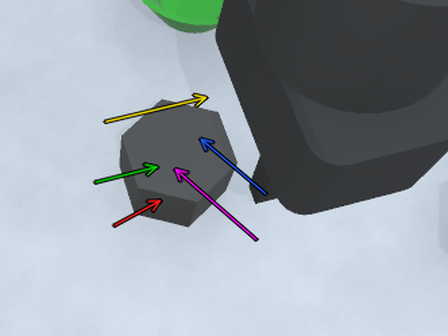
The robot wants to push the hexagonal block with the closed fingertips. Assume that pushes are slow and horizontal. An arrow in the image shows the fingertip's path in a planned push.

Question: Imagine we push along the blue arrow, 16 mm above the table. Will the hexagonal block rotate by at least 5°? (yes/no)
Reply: yes
